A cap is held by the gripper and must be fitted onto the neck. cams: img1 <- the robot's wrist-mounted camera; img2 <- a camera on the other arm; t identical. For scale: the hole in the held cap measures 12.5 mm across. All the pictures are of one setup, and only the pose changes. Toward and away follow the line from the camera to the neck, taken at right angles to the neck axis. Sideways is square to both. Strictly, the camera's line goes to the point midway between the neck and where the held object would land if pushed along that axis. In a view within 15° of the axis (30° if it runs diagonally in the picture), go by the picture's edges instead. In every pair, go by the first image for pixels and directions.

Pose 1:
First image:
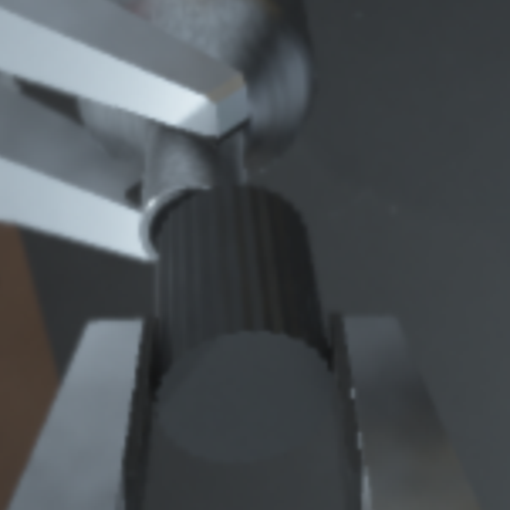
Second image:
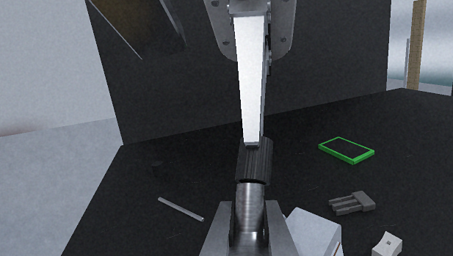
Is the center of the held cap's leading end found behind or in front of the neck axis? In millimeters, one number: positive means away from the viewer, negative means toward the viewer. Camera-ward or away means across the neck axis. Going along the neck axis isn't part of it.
0.5
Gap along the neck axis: 1.6 mm

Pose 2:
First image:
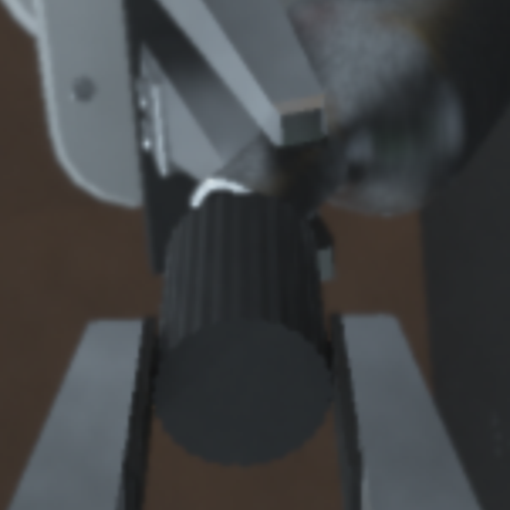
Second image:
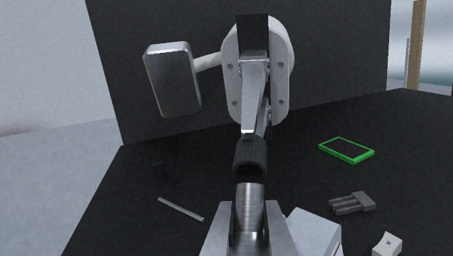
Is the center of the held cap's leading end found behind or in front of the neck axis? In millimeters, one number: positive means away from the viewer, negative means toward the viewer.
-3.8
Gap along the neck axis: 5.3 mm

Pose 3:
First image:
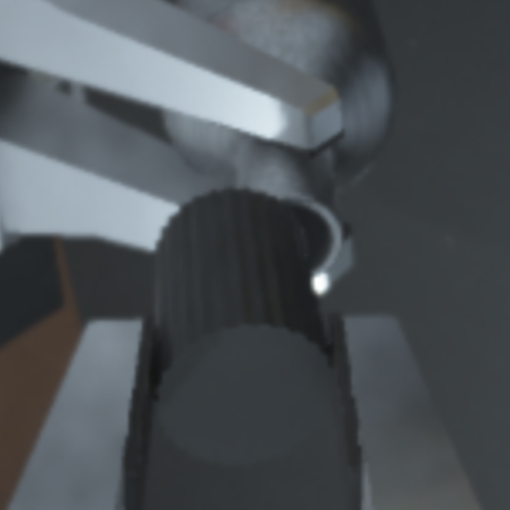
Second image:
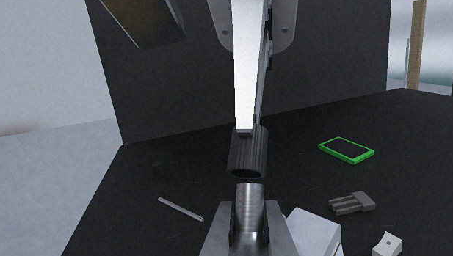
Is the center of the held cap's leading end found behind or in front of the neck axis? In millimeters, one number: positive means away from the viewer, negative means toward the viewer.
-1.5
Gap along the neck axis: 3.2 mm

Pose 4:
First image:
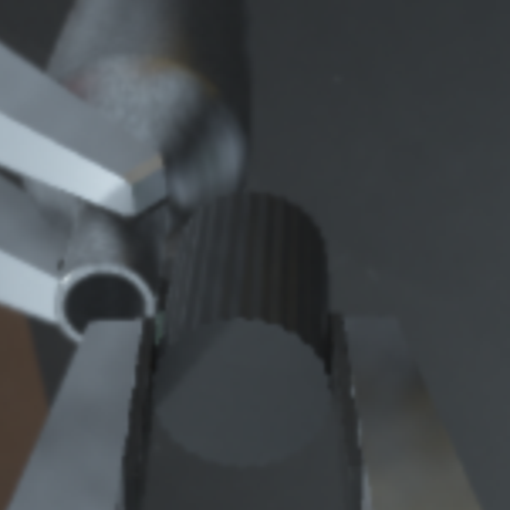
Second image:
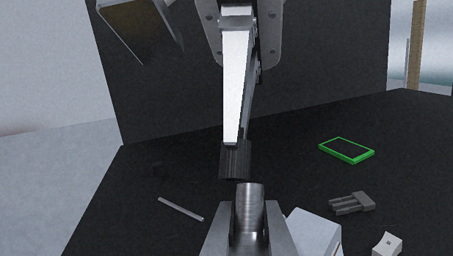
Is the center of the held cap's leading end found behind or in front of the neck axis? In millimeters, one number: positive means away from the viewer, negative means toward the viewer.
-11.6
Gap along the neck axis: 4.5 mm

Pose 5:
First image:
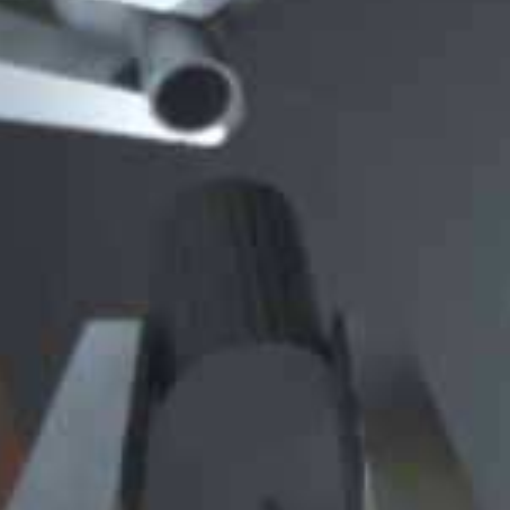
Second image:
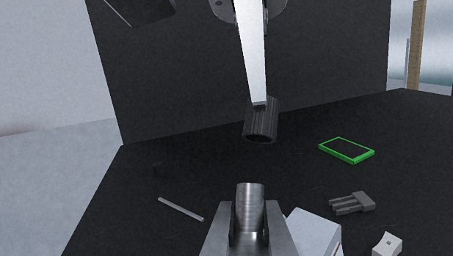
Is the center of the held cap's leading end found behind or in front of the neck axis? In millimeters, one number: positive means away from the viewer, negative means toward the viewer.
3.1
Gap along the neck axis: 20.3 mm
